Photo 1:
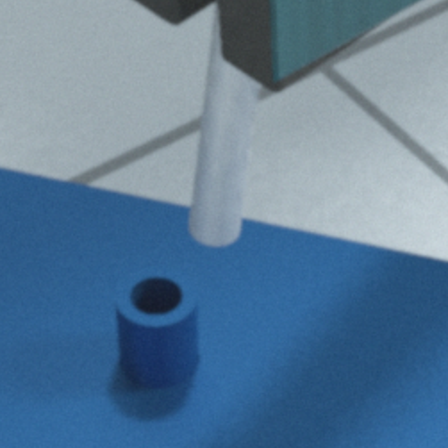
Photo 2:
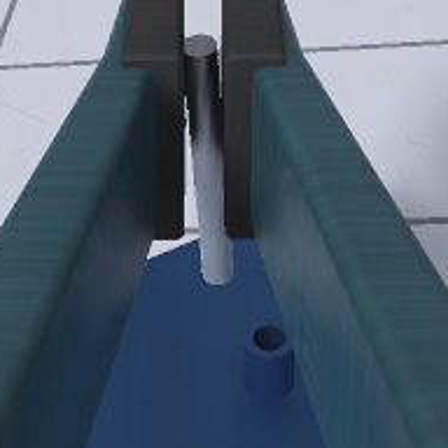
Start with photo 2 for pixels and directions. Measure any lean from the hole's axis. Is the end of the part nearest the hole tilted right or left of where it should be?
right

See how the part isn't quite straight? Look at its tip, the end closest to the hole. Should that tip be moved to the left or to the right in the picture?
Left

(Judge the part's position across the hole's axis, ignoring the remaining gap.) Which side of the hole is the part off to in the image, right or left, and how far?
Left, 7.1 mm

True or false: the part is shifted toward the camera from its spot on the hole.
True

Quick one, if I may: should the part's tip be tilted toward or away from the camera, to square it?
Toward

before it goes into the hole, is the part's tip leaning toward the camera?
no
